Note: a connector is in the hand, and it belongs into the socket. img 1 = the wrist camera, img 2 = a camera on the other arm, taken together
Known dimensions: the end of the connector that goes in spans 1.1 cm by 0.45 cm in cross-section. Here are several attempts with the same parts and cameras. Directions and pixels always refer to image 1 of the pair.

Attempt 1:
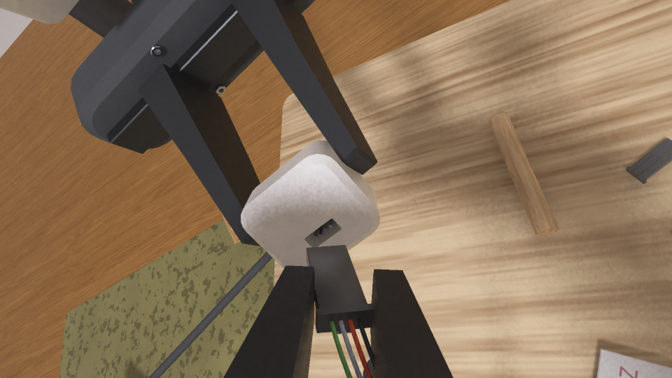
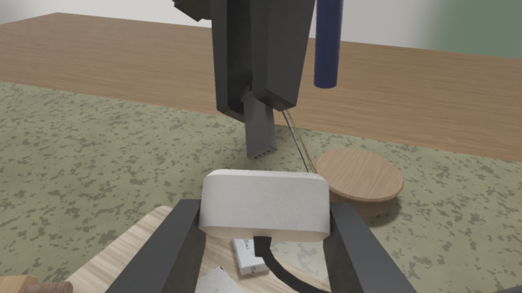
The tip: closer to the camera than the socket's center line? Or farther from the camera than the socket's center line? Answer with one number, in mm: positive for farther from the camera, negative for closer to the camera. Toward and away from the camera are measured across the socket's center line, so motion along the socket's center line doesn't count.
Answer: -0.8
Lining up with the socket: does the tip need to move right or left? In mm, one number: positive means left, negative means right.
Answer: 1.4
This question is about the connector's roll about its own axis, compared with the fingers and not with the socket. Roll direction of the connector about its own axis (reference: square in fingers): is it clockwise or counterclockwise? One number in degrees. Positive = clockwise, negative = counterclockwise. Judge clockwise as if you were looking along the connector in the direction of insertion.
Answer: 0
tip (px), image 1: [325, 252]
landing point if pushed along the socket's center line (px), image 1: [327, 232]
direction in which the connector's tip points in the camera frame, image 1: [-0.17, -0.41, 0.90]
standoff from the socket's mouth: 11.8 mm

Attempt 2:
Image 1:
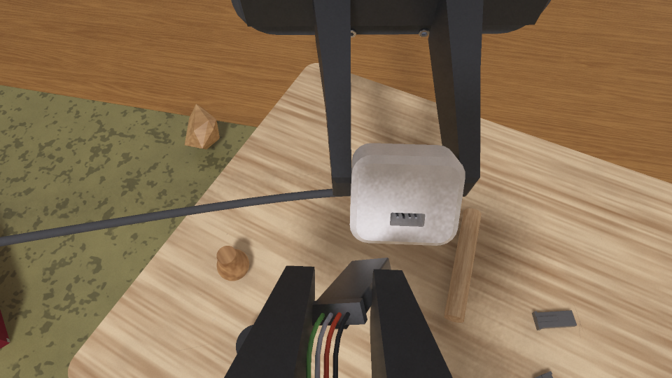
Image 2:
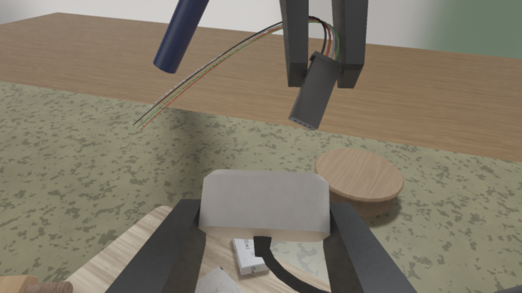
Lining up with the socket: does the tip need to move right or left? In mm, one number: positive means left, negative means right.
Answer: -12.9
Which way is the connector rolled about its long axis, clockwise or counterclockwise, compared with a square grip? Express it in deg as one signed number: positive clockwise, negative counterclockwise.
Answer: -16
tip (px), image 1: [371, 266]
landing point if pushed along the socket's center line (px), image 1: [368, 225]
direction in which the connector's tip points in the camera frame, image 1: [0.37, -0.21, 0.91]
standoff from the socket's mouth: 25.0 mm

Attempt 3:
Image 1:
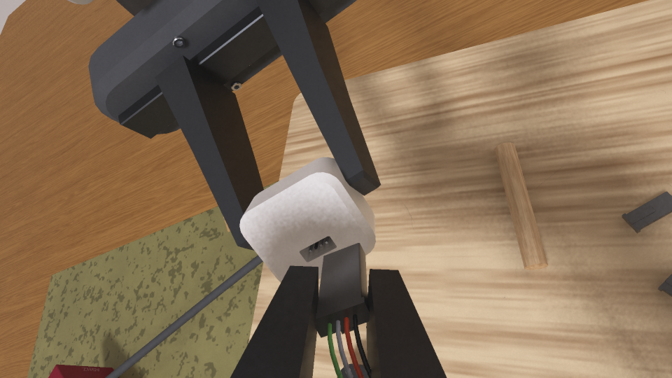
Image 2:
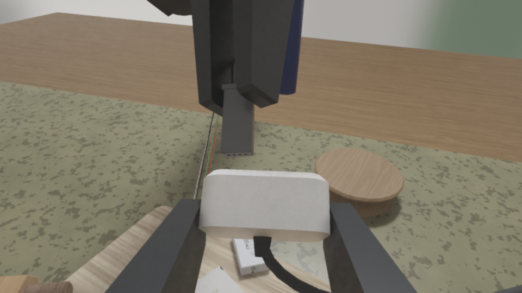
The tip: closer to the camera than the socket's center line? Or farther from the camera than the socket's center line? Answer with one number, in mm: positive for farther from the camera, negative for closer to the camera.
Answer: -6.4
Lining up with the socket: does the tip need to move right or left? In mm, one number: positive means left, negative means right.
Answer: 7.9
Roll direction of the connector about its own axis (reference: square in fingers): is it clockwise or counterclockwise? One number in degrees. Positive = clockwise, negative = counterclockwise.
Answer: -26
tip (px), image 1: [344, 255]
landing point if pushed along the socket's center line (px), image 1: [346, 235]
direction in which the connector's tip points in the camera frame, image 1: [0.04, -0.37, 0.93]
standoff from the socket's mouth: 11.2 mm

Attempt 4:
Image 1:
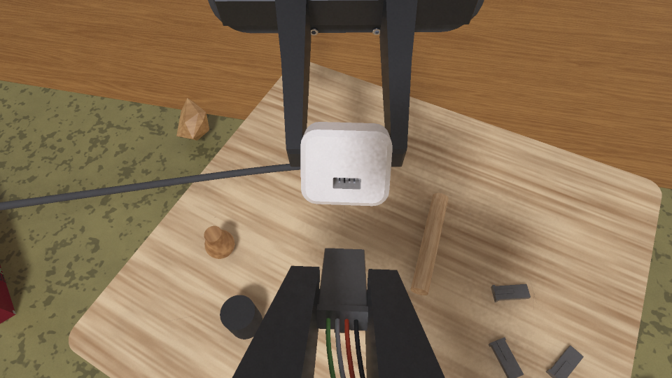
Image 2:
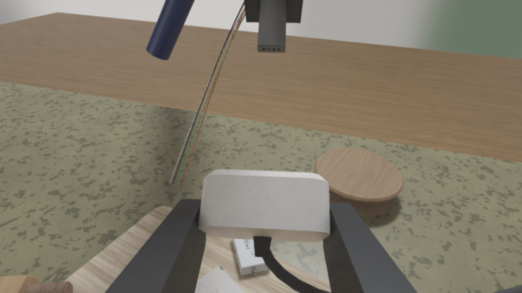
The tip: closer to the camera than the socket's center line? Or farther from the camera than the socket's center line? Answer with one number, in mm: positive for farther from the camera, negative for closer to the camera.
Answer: 0.0
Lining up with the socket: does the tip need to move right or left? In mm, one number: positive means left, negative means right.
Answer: 0.0
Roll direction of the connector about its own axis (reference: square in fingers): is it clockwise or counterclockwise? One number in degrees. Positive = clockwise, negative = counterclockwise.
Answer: 0
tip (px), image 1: [344, 255]
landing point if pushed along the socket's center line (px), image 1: [346, 183]
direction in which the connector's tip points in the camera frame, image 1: [0.04, -0.37, 0.93]
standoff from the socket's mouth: 55.8 mm

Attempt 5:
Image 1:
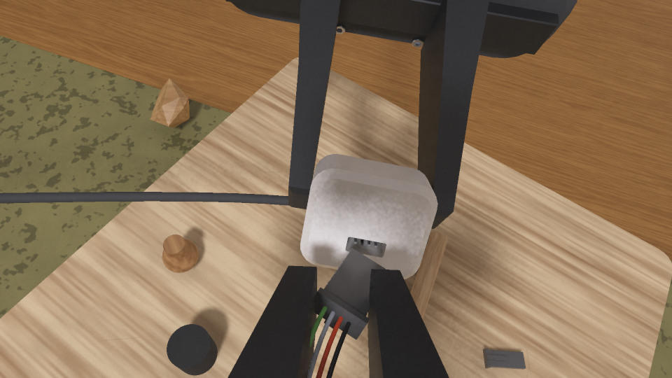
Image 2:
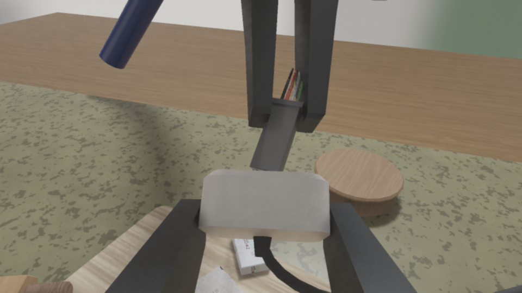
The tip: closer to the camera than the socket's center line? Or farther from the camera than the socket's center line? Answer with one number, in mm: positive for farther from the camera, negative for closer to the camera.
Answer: 2.0
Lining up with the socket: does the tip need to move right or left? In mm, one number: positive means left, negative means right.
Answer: -0.3
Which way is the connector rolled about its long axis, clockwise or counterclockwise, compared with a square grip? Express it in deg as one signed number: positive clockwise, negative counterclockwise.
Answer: 26
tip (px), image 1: [365, 264]
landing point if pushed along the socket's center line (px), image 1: [365, 253]
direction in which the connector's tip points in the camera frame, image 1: [0.30, -0.24, 0.92]
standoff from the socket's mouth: 5.9 mm

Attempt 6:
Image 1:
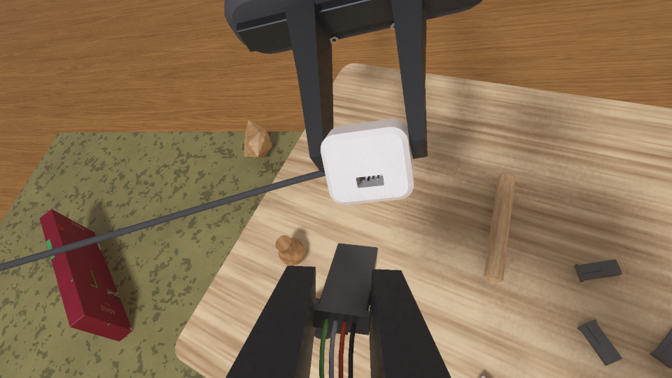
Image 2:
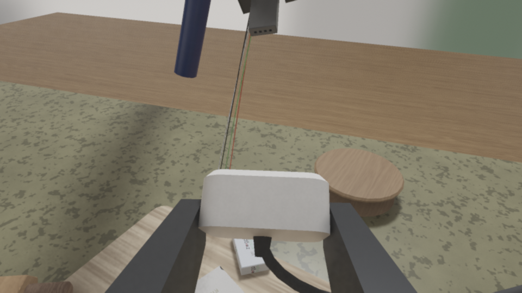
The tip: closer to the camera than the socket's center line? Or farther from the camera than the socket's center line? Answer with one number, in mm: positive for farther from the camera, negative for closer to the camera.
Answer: -4.5
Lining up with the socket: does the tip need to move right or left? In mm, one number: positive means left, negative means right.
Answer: 2.0
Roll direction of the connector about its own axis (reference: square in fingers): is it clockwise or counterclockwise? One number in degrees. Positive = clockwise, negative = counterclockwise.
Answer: -1
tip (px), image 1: [357, 251]
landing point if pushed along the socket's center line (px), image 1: [377, 172]
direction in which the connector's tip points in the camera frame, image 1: [0.19, -0.43, 0.88]
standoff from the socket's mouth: 61.7 mm
